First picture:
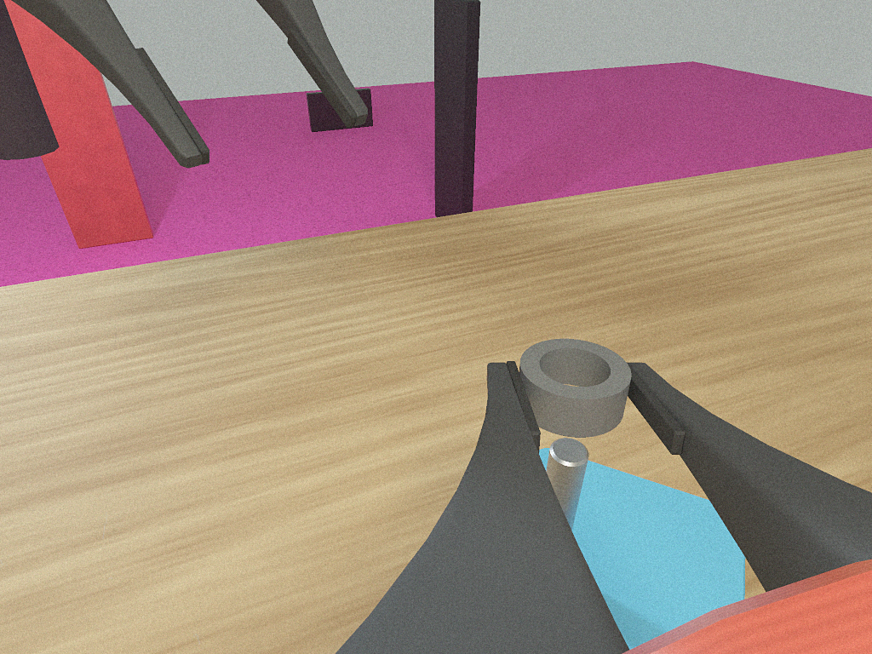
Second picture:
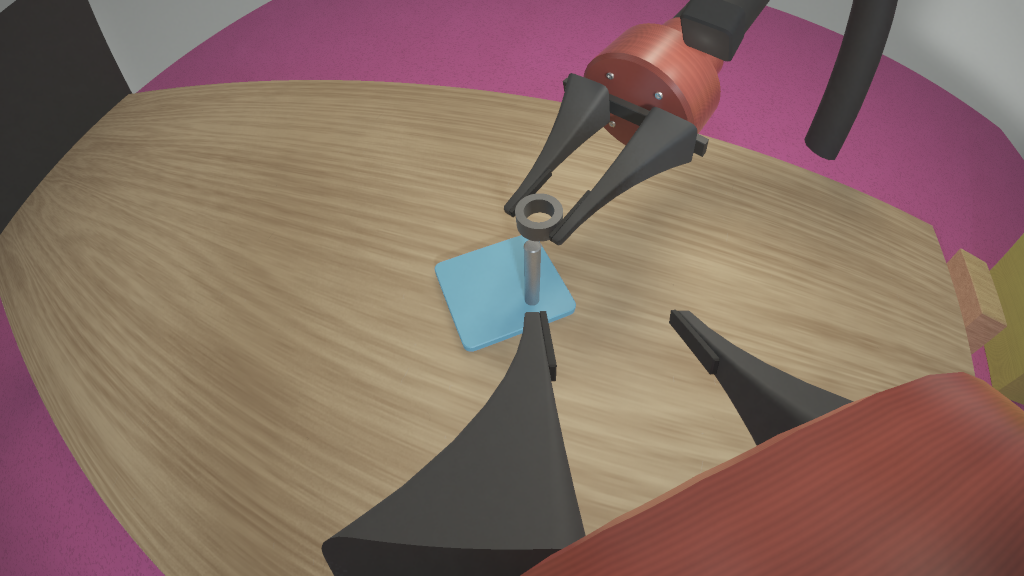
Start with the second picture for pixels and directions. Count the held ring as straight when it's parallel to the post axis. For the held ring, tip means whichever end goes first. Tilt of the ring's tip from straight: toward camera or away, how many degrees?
Away, 4°

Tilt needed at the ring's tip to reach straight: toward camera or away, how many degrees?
Toward, 4°

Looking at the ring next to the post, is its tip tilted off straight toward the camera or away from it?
Its tip is tilted off away from the camera.

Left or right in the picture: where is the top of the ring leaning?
Left

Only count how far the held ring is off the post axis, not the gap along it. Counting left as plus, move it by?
4 mm

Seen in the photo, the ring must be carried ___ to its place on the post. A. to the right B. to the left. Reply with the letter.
B

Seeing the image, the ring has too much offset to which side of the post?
The right
